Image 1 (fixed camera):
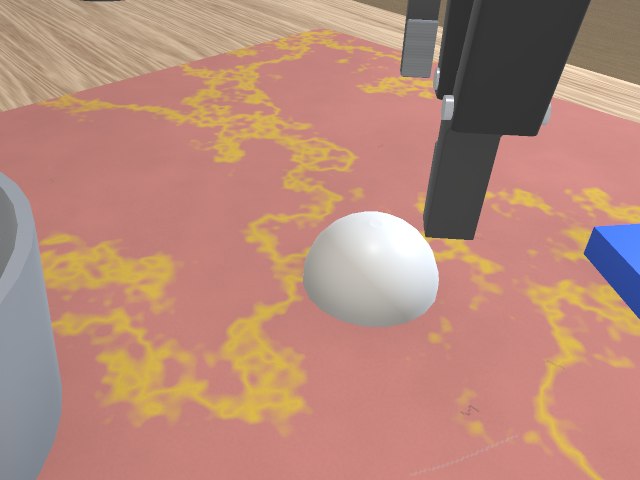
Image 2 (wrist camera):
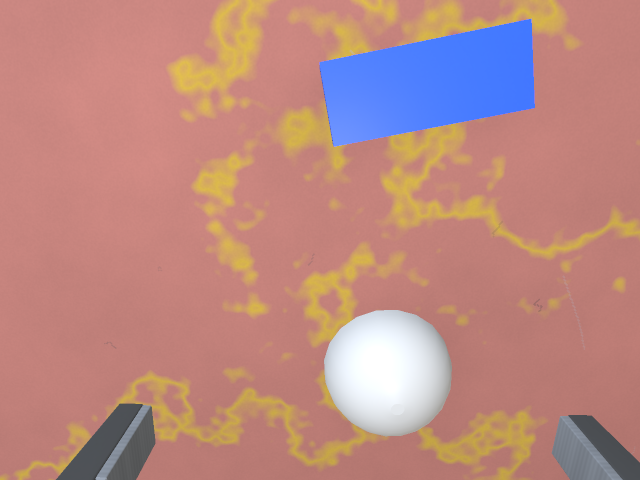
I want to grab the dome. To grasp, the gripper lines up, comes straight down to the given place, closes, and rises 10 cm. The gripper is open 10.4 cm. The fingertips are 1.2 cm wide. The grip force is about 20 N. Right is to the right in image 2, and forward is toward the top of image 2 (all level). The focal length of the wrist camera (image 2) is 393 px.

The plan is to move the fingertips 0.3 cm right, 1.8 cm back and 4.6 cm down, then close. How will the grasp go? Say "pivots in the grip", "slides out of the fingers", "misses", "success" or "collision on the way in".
success

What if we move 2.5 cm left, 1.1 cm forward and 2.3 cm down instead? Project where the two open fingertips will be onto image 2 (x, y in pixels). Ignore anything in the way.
(101, 339) and (437, 348)

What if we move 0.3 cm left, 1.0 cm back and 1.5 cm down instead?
(168, 415) and (511, 424)

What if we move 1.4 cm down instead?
(174, 389) and (527, 398)
